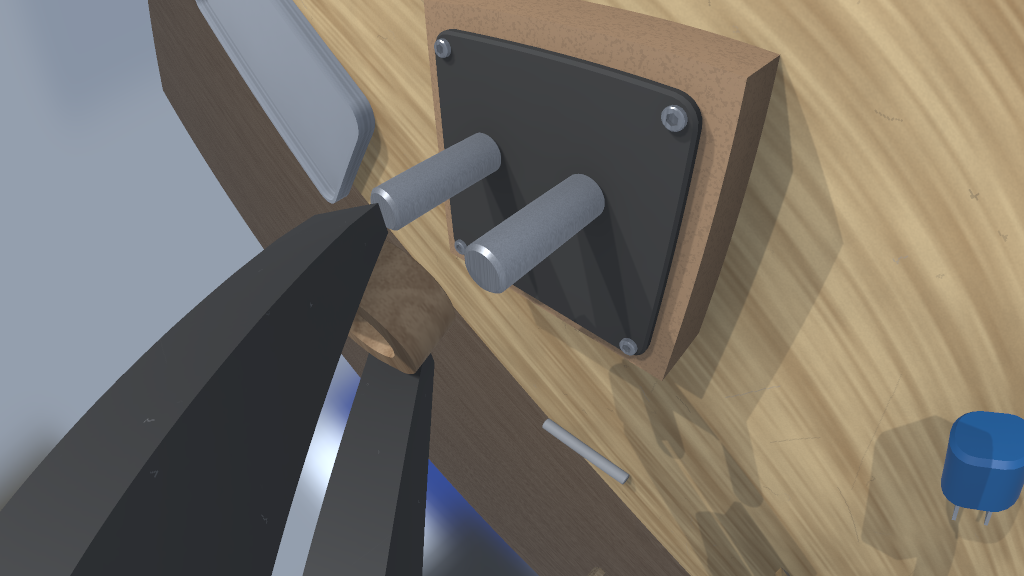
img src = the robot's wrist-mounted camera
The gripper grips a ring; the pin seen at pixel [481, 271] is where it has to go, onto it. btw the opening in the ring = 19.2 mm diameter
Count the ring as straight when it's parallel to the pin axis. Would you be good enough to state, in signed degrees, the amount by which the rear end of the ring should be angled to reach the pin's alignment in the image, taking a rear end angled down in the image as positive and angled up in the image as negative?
-13°

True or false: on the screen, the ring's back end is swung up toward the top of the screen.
False

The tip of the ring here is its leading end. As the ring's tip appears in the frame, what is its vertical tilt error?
Tip tilted up

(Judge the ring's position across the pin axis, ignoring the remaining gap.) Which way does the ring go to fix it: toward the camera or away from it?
Toward the camera, 12.3 mm.

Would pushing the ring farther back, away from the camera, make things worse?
Yes

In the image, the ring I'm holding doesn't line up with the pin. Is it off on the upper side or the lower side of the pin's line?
upper

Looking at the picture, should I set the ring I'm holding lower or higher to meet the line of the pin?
lower
